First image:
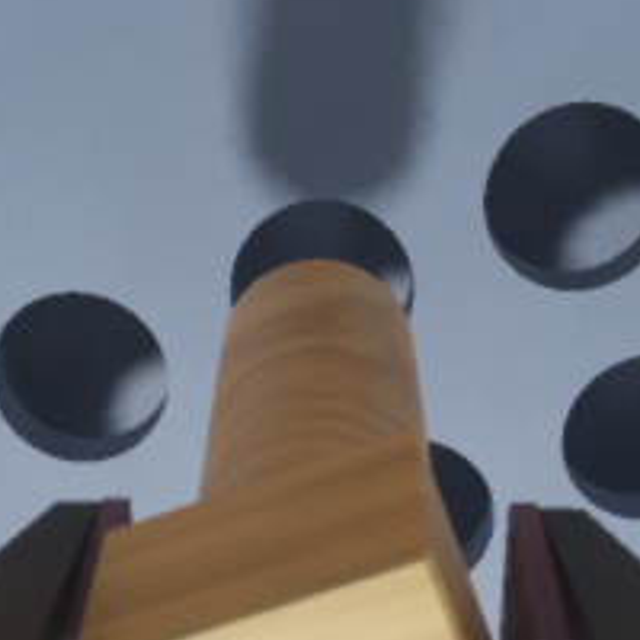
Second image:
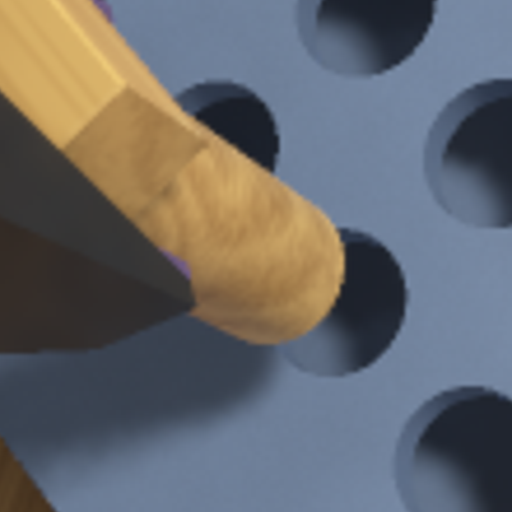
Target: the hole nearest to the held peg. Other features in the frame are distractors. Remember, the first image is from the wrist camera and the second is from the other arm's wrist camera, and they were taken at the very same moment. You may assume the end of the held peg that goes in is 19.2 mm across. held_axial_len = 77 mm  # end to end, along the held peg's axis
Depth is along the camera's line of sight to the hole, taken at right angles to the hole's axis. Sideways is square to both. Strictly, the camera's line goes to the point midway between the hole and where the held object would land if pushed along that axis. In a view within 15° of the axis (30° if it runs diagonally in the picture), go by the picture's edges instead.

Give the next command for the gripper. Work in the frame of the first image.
It's lined up and straight, so push it straight in.
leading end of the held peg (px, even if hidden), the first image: [317, 349]
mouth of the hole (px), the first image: [321, 291]
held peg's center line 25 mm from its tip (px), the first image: [317, 443]
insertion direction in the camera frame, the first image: [0.02, -0.48, 0.88]
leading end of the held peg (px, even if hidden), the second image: [276, 272]
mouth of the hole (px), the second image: [334, 302]
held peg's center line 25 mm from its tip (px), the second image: [196, 223]
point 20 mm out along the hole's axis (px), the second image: [281, 269]
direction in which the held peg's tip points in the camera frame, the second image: [0.34, 0.12, 0.93]
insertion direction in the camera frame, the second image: [0.34, 0.12, 0.93]
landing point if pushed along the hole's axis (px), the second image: [332, 306]
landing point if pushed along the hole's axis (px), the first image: [319, 287]
